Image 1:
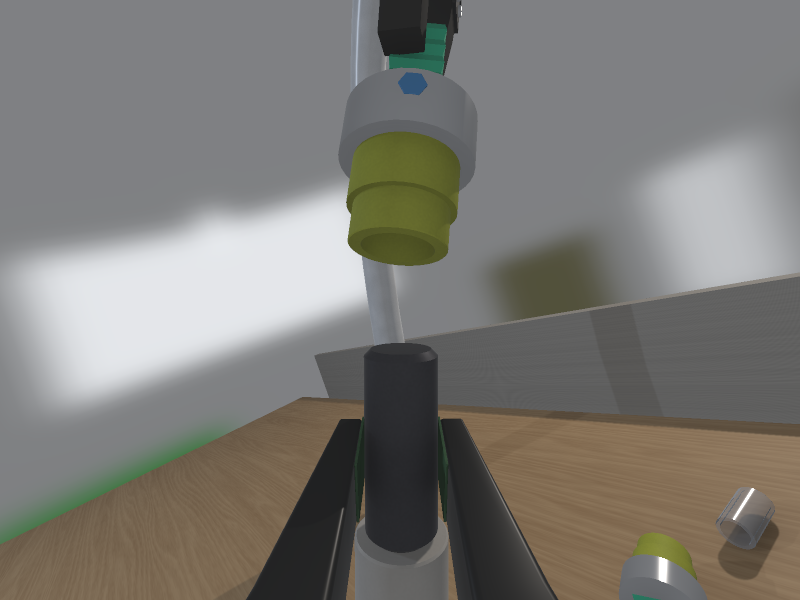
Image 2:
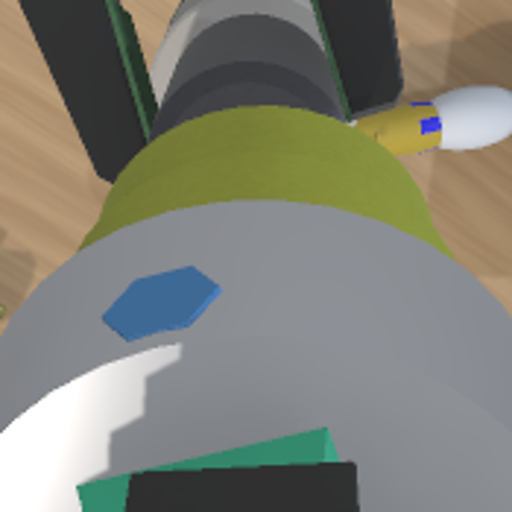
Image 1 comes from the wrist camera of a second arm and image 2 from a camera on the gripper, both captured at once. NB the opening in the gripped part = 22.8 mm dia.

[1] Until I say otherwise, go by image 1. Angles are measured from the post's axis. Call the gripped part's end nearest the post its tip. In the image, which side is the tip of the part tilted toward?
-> Left
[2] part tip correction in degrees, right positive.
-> 6
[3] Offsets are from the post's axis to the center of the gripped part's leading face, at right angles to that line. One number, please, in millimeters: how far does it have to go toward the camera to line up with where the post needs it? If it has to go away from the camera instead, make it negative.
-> +3 mm
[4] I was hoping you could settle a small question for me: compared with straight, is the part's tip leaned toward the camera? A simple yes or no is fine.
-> Yes
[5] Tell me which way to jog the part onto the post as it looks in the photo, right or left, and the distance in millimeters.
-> Right, 1 millimeter
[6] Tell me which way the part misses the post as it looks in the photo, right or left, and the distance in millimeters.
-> Left, 1 millimeter
